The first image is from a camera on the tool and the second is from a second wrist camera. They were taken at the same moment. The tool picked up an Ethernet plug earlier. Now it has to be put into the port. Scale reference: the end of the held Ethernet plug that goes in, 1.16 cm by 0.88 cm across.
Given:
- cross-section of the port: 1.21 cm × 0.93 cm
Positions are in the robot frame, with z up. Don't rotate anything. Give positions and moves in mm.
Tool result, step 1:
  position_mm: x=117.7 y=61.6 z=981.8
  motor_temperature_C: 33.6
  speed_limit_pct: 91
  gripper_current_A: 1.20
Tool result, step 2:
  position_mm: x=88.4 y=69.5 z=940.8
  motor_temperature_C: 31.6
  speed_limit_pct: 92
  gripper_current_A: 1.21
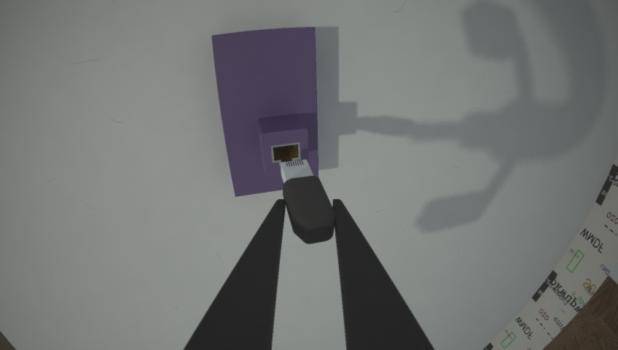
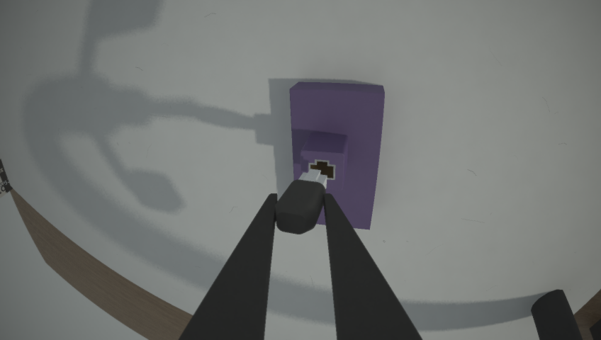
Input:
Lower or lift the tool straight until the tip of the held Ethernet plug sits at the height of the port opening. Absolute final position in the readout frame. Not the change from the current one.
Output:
x=88.4 y=69.5 z=928.7
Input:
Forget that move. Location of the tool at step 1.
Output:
x=117.7 y=61.6 z=981.8
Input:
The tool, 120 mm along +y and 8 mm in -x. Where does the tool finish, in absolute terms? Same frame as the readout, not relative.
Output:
x=80.4 y=189.5 z=940.8
